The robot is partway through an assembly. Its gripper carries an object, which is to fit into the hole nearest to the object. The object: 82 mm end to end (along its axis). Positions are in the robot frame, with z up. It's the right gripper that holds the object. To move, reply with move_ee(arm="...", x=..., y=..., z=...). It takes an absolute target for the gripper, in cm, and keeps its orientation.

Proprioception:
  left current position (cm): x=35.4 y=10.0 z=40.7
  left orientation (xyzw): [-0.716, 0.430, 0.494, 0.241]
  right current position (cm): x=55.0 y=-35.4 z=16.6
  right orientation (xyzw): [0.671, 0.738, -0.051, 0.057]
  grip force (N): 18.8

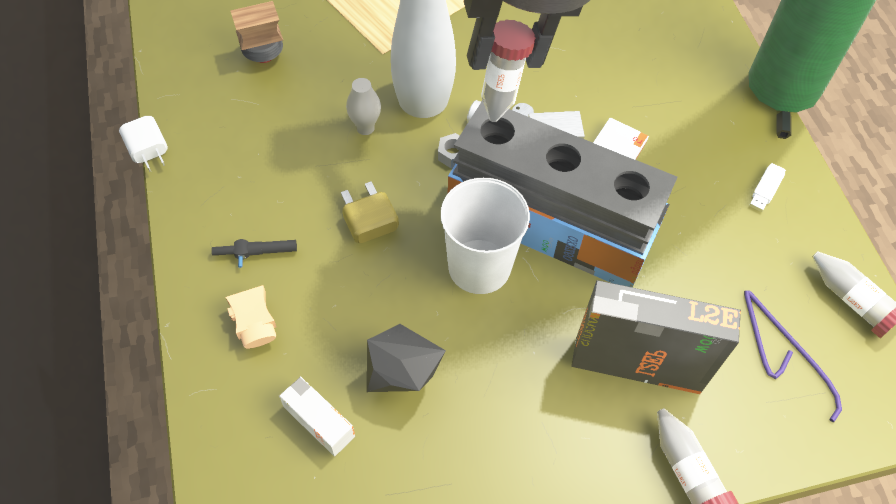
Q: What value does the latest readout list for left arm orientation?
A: [-0.716, 0.430, 0.494, 0.241]
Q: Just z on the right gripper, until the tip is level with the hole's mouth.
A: move_ee(arm="right", x=55.0, y=-35.4, z=14.8)
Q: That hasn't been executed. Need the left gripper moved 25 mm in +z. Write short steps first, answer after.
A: Now at x=35.4 y=10.0 z=40.7
Move by x=0.0 y=0.0 z=2.5
x: 35.4 + 0.0 = 35.4
y: 10.0 + 0.0 = 10.0
z: 40.7 + 2.5 = 43.2
Final answer: move_ee(arm="left", x=35.4, y=10.0, z=43.2)
